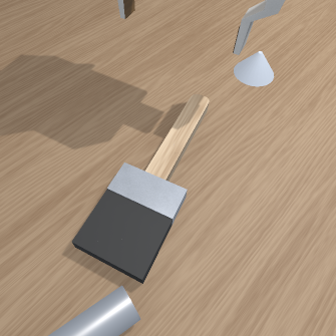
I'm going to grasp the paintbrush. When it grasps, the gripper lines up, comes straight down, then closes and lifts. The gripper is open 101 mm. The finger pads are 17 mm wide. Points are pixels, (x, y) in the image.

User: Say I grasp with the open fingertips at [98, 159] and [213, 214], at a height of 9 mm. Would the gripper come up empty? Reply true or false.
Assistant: false
